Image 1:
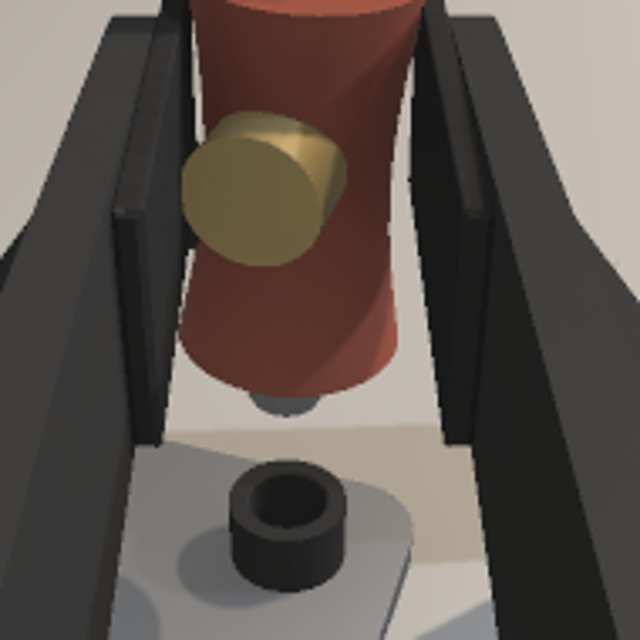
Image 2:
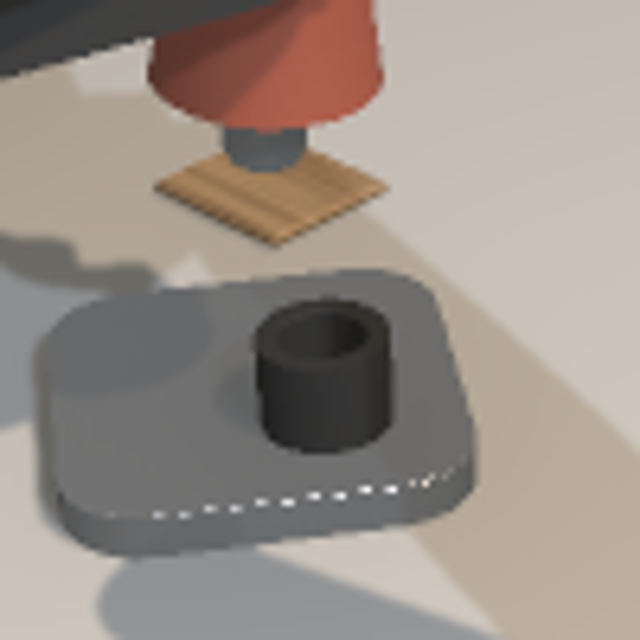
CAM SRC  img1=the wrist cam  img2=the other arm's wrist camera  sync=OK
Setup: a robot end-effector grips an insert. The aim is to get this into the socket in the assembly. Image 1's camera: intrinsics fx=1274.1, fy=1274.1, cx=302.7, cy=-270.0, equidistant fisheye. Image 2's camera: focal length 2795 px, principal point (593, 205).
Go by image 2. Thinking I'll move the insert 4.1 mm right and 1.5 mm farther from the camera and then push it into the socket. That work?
Not yet. Tilt the insert's back end 5° left, pivoting on its bottom. Then make that move, and push it straight in.
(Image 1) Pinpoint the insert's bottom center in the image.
(284, 396)
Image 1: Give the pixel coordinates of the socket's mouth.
(287, 499)
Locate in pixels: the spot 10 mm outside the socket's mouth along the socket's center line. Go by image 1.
(286, 437)
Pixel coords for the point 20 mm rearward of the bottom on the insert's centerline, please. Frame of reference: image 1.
(294, 229)
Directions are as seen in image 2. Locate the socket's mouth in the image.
(322, 334)
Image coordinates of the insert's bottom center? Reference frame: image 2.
(264, 155)
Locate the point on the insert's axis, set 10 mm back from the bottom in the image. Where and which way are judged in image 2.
(266, 56)
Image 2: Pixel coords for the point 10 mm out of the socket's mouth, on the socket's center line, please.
(315, 242)
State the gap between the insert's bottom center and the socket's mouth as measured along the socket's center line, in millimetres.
20.2
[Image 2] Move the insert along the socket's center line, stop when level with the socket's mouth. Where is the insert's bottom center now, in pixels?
(279, 345)
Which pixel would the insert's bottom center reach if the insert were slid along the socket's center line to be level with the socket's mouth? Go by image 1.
(286, 527)
